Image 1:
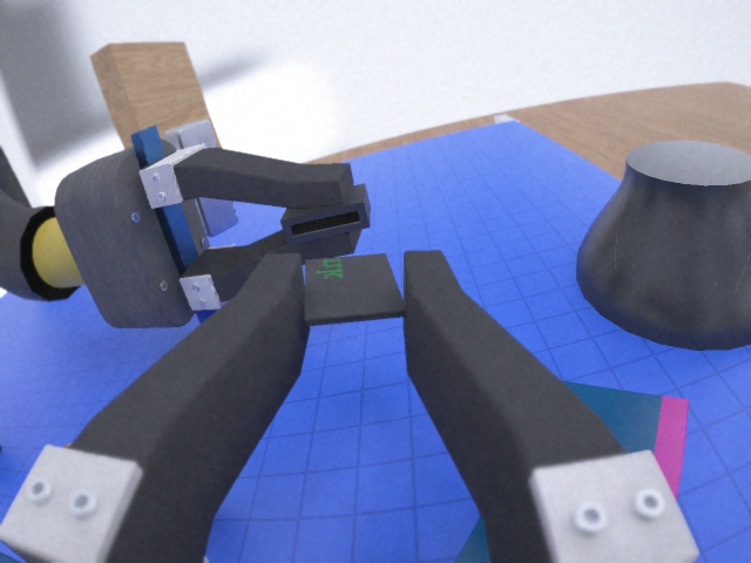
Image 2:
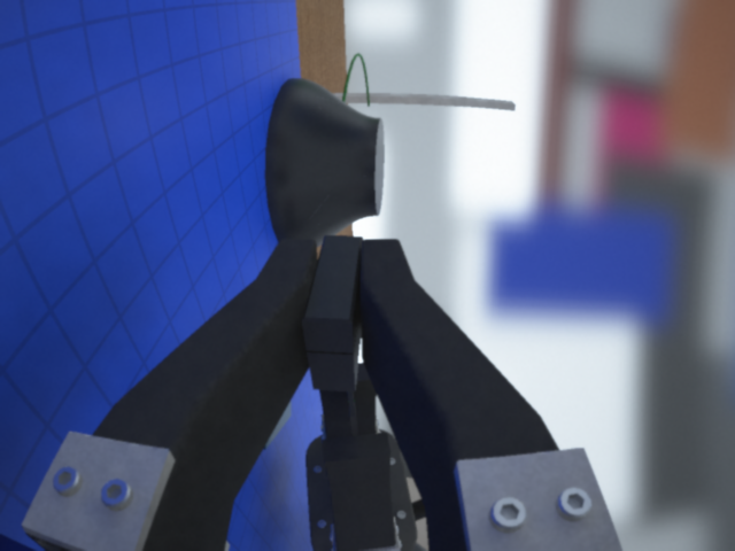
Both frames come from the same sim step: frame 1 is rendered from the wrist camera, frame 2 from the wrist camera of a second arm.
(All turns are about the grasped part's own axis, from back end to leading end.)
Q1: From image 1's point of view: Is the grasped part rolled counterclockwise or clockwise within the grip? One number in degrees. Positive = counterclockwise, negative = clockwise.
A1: 0
